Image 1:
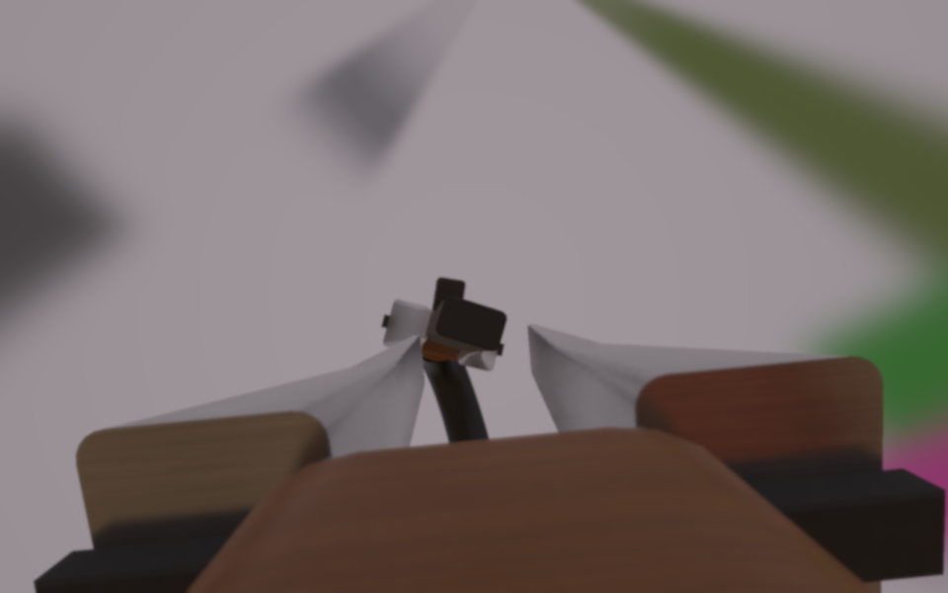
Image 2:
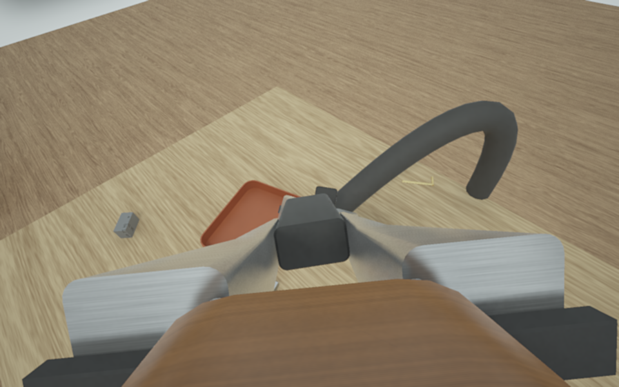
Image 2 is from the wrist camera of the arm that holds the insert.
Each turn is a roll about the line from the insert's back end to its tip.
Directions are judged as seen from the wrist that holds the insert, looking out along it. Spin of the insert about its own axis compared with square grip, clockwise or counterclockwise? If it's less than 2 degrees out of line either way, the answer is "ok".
Counterclockwise
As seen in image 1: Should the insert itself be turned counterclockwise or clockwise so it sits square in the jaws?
Counterclockwise
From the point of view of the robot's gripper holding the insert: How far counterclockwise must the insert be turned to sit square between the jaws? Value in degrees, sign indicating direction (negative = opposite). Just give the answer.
-3
